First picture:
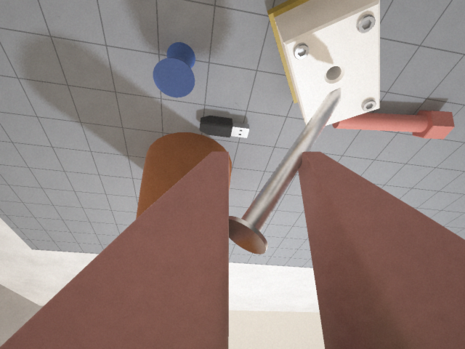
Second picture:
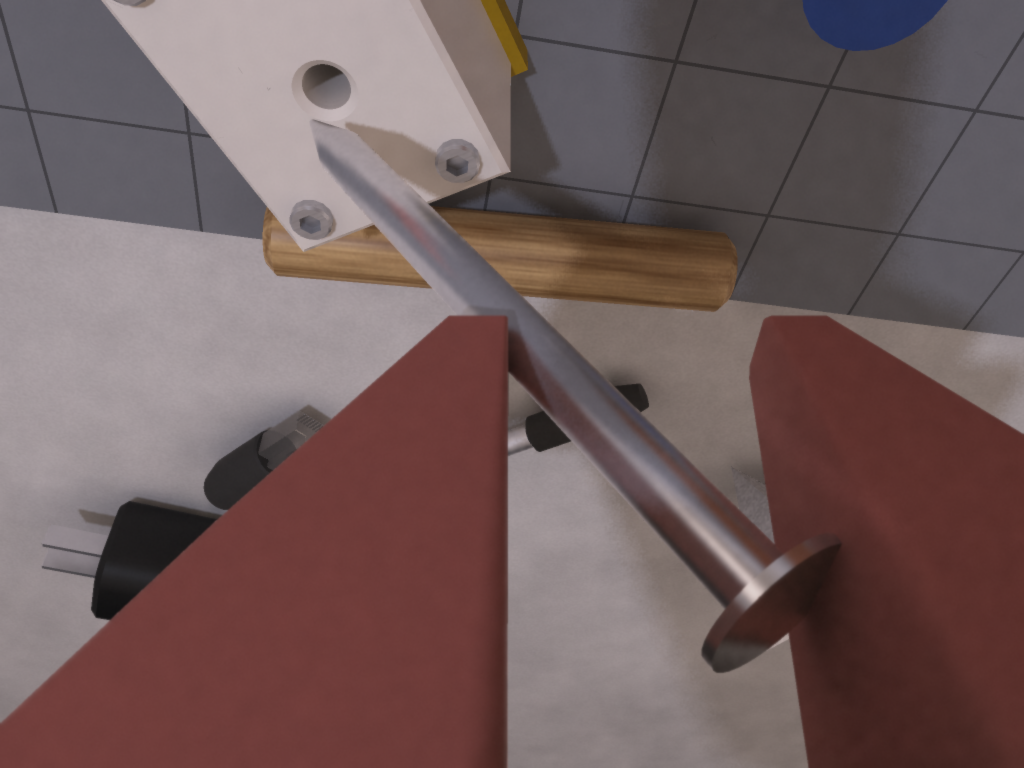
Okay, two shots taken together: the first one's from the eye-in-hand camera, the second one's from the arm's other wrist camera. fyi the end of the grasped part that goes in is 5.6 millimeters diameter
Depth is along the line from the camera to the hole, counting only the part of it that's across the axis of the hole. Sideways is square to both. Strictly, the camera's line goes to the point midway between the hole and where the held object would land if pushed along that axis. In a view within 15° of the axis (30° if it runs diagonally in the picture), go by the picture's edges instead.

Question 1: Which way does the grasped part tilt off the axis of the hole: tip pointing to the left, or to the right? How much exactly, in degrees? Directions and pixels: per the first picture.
Right, 25°
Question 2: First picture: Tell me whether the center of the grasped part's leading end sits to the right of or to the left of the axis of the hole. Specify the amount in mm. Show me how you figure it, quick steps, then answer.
Tip at [340, 88], hole at [334, 74]
Gap along the axis ≈ 9.7 mm
Pushed straight in, it lands at [333, 77]
Its miss has a component of 2.4 px to the left
Scale that way ≈ 2.64 px/mm
Offset = 2.4 / 2.64 = 0.9 mm
=> Left, 0.9 mm
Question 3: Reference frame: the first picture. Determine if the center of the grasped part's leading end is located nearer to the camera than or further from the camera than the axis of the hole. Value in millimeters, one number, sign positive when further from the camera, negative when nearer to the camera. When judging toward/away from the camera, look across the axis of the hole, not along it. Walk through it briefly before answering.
The first picture: tip at [340, 88], hole at [334, 74]
The second picture: tip at [312, 122], hole at [325, 91]
Let g be the gap along the axis, d the offset away from the first picture's camera, and s the offset to the right in the first picture
s ≈ -0.9 mm
In the first picture it looks 6.0 mm out along the axis: 0.55 g + 0.84 d + 0.01 s = 6.0
In the second picture it looks 3.9 mm out along the axis: 0.51 g - 0.36 d + 0.78 s = 3.9
Solving: g = 9.6 mm, d = 0.9 mm
=> 0.9
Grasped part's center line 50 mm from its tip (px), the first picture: [290, 164]
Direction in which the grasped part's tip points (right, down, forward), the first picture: [0.54, -0.64, 0.55]
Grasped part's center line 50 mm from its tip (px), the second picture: [547, 367]
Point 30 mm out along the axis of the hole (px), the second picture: [283, 235]
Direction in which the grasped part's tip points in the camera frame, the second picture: [-0.54, -0.60, 0.59]
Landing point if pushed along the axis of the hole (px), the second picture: [324, 82]
